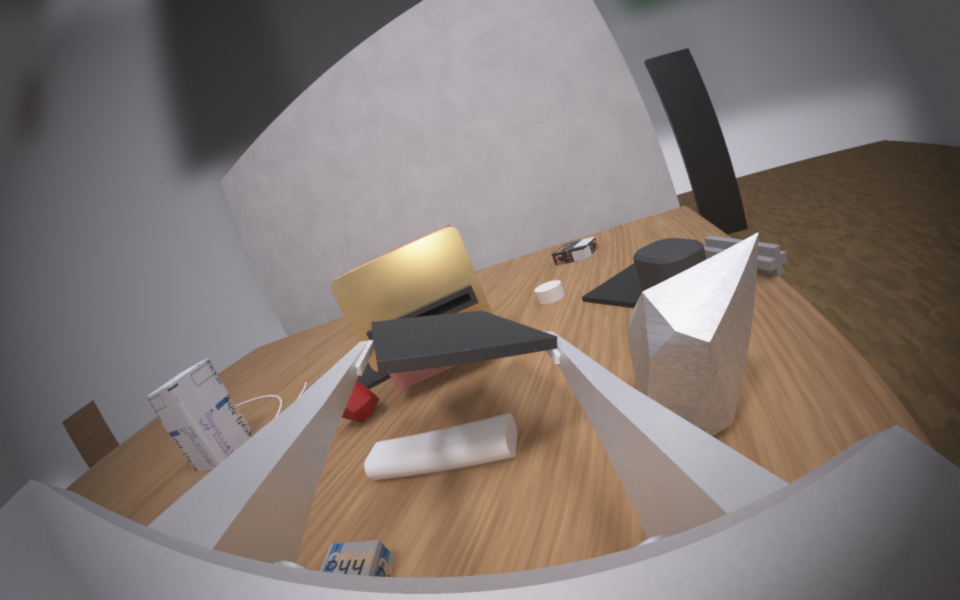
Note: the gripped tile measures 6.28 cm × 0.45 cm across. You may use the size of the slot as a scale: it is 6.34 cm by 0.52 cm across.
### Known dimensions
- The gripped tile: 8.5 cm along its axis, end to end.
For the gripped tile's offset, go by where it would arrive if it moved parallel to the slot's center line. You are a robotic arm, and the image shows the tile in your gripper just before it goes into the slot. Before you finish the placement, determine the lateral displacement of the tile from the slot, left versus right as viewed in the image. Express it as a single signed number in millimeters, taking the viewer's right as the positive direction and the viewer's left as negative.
+3 mm
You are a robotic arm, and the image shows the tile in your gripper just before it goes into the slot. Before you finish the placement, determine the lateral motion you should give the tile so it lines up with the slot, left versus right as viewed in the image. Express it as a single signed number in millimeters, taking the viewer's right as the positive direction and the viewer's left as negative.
-3 mm
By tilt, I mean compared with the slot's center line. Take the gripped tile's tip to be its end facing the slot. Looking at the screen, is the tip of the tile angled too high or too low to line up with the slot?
Too low
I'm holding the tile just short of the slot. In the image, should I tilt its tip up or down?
Up
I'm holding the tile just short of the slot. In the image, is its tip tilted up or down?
Down
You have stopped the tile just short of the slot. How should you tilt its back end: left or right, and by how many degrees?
Left, 8°
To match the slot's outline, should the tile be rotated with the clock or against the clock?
against
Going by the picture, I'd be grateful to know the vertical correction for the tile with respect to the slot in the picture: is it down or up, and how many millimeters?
Down, 3 mm
